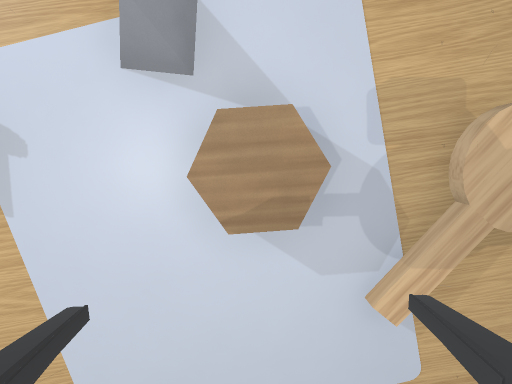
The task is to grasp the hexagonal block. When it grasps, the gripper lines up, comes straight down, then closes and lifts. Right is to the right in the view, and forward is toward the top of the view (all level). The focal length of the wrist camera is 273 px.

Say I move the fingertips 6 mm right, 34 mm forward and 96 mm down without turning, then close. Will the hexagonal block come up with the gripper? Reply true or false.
true

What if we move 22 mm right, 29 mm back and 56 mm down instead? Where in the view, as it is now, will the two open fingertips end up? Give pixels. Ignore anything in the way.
[198, 299] and [382, 293]

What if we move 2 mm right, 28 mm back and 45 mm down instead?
[151, 309] and [353, 302]

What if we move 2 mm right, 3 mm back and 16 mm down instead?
[119, 292] and [386, 284]

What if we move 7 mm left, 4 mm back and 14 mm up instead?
[33, 357] and [412, 342]

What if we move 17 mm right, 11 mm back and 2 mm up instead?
[145, 348] and [461, 336]
